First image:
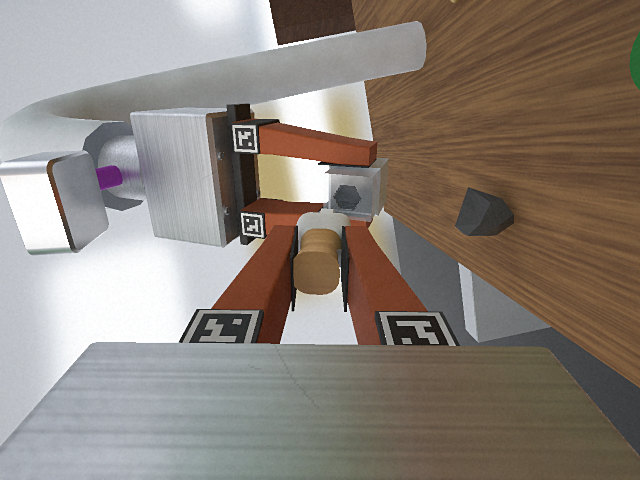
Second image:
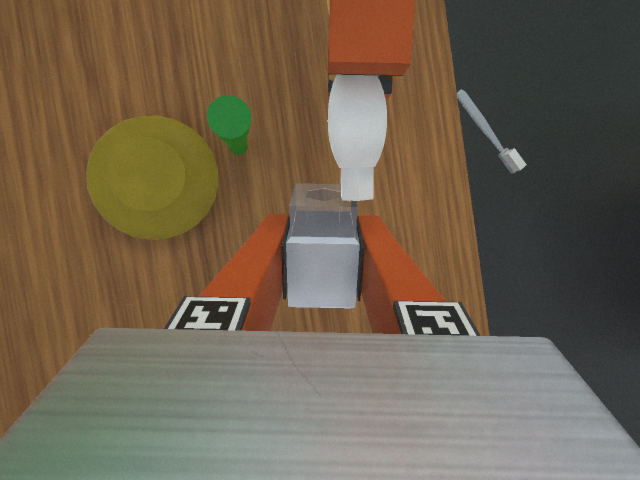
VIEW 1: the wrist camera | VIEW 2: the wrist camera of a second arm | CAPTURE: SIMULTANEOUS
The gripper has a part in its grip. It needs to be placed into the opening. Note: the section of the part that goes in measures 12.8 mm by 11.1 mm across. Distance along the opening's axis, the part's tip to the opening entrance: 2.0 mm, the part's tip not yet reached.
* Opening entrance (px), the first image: (347, 197)
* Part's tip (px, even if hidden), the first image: (327, 218)
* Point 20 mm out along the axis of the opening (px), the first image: (336, 209)
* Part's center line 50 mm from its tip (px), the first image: (319, 255)
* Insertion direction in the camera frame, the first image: [0.33, -0.36, 0.87]
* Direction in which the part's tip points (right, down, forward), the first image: [0.09, -0.32, 0.94]
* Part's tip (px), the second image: (356, 198)
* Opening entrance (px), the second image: (323, 194)
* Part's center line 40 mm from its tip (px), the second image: (354, 81)
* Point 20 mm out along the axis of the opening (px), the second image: (324, 142)
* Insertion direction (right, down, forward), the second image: [-0.01, 0.91, 0.42]
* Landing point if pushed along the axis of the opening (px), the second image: (356, 204)
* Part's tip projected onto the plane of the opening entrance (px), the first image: (328, 217)
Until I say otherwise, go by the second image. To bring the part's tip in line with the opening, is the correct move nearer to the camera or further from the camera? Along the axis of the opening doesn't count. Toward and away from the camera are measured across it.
Further
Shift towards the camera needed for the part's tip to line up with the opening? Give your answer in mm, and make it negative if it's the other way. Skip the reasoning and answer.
-9.7
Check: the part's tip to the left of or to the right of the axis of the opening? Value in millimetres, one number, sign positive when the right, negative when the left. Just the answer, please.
+12.5
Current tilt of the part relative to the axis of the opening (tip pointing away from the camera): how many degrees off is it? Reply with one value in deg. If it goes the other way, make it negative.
-14
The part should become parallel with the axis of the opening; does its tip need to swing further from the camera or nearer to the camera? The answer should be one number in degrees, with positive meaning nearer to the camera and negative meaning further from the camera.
-14
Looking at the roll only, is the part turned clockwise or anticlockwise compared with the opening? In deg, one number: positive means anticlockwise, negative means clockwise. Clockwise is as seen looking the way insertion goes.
0
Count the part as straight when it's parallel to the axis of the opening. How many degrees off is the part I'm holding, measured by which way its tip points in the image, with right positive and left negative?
4°
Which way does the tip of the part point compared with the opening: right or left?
Right
